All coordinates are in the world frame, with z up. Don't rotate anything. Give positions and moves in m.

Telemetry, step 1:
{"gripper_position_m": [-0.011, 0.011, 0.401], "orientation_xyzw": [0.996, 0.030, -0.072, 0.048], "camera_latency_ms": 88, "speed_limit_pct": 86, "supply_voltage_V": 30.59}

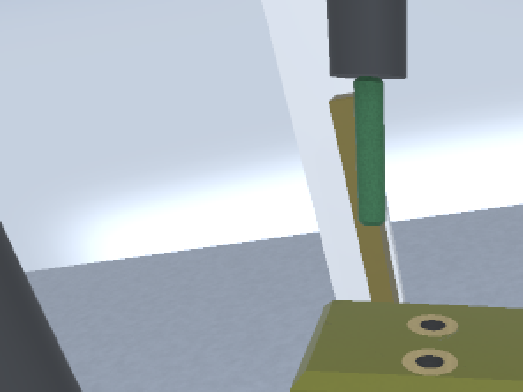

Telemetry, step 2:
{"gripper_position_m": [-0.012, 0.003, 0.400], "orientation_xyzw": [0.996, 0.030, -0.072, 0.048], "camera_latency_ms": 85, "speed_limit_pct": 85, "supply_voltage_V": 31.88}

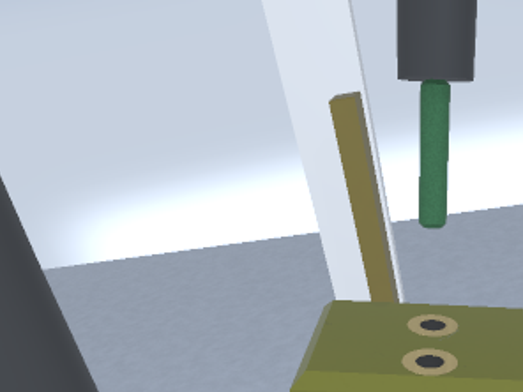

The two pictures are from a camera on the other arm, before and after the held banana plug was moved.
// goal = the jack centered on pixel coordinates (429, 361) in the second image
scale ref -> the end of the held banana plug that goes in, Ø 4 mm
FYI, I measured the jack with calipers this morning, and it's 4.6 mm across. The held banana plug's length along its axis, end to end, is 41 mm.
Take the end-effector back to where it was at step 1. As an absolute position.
[-0.011, 0.011, 0.401]
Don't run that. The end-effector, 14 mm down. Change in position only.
[0.000, 0.000, -0.014]
